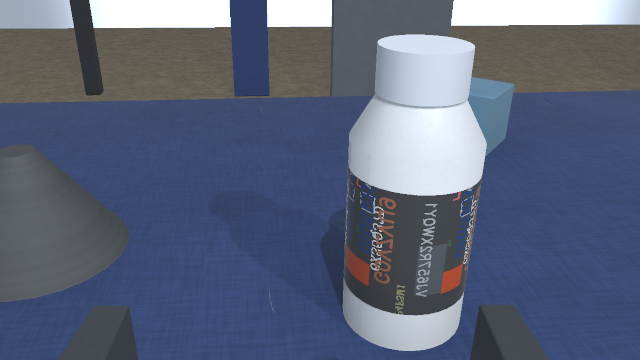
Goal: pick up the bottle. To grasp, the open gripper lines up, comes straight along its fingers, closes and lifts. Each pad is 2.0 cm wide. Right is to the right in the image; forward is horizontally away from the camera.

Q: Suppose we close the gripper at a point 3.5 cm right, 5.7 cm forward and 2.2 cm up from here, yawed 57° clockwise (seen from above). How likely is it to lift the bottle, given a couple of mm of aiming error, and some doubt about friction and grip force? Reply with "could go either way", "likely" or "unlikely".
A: could go either way
